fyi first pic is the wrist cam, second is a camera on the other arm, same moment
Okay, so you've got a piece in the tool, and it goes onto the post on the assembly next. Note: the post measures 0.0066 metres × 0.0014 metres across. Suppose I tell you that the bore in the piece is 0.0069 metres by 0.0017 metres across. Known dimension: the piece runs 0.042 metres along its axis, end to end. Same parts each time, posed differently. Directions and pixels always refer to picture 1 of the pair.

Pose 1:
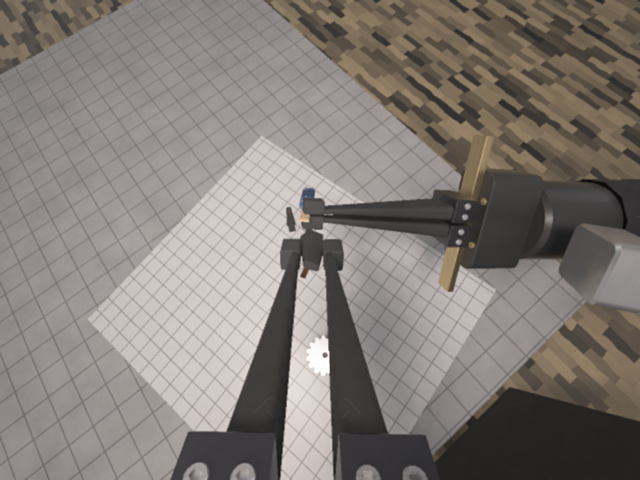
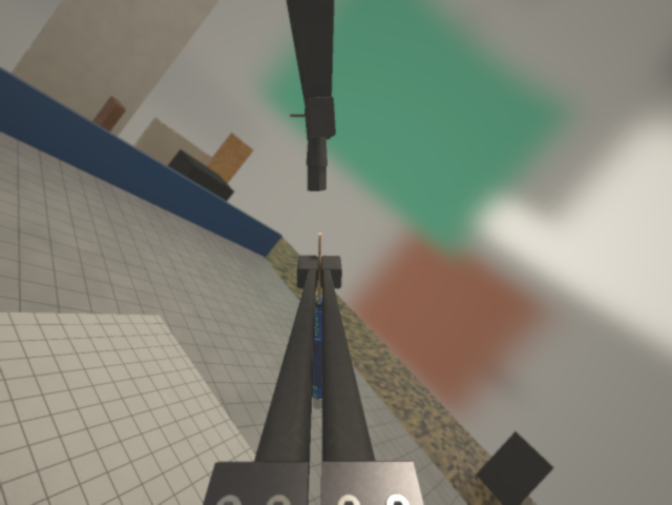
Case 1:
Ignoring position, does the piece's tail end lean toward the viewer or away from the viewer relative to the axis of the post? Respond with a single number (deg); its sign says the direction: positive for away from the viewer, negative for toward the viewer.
0
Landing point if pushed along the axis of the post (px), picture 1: (313, 223)
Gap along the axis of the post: 21.3 mm

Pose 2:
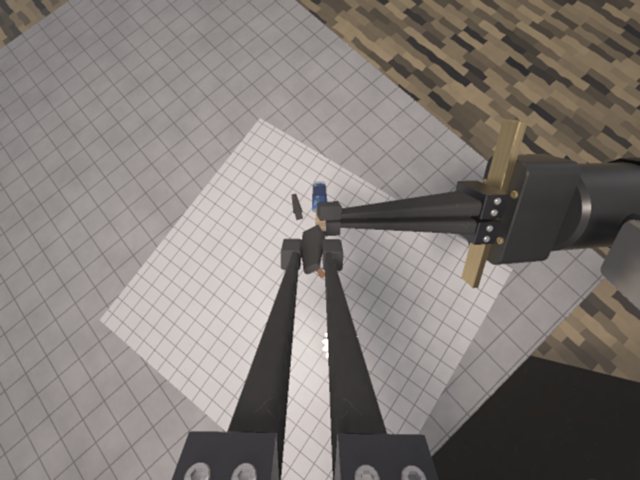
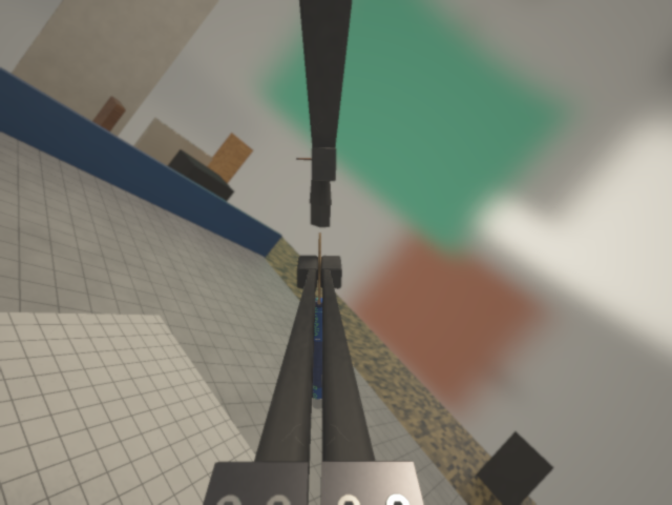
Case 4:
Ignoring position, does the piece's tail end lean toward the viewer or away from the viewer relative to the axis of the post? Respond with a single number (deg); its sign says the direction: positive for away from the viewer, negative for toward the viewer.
0
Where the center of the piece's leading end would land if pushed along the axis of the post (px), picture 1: (312, 229)
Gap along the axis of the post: 3.0 mm

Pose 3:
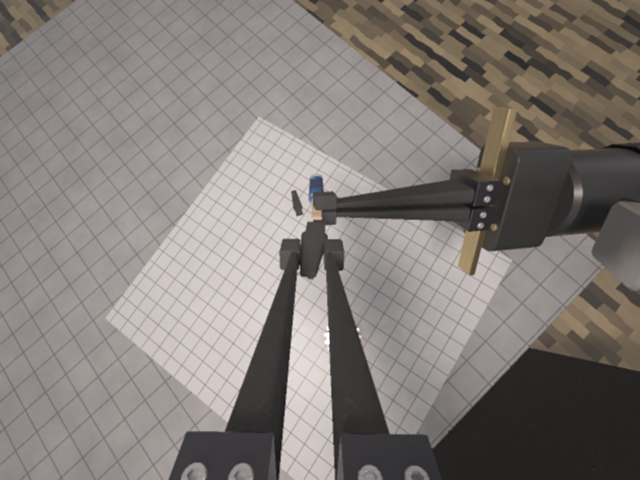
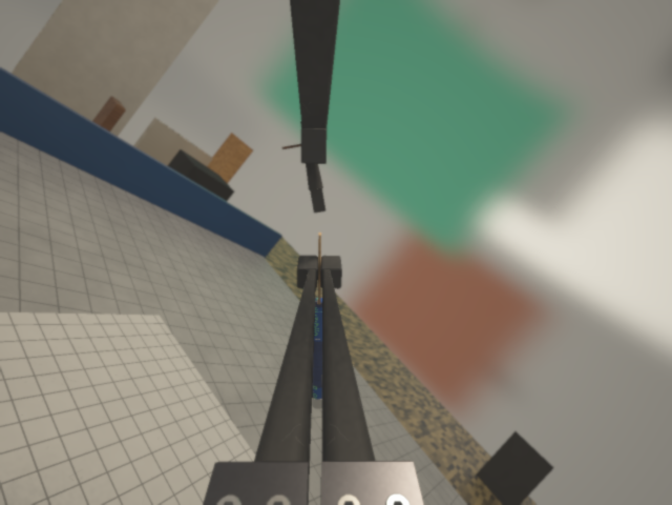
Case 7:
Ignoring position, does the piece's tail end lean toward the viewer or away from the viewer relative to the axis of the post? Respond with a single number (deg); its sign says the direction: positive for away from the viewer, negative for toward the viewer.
10
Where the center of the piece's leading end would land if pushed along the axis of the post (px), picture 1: (316, 218)
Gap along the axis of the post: 10.7 mm

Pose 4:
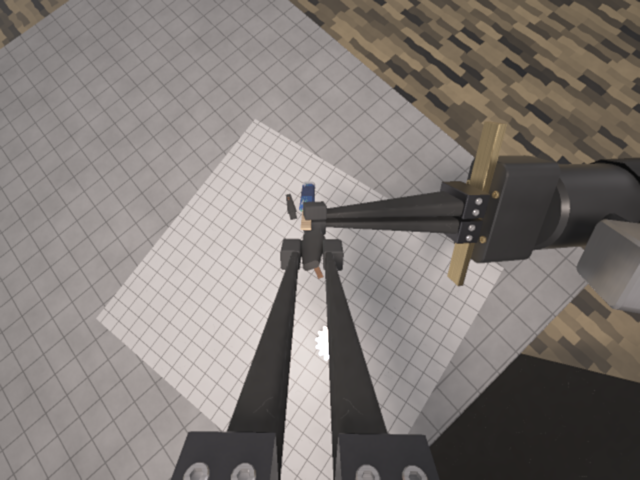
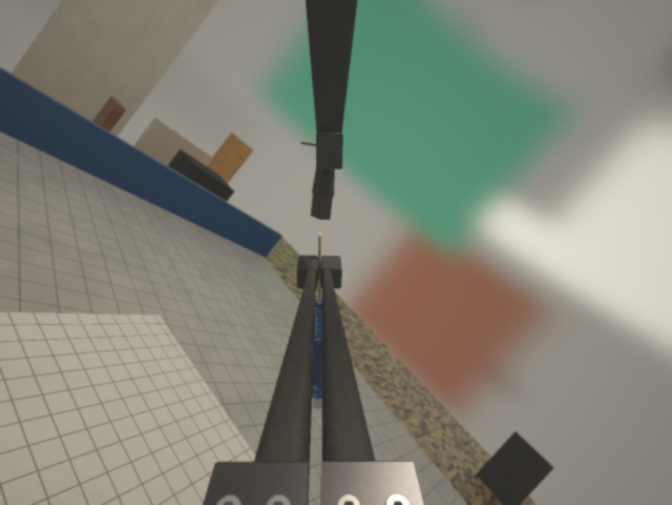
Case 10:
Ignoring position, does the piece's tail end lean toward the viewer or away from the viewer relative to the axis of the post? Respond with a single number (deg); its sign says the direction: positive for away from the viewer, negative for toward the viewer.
-5
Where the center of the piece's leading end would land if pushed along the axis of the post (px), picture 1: (313, 229)
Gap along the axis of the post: 8.5 mm
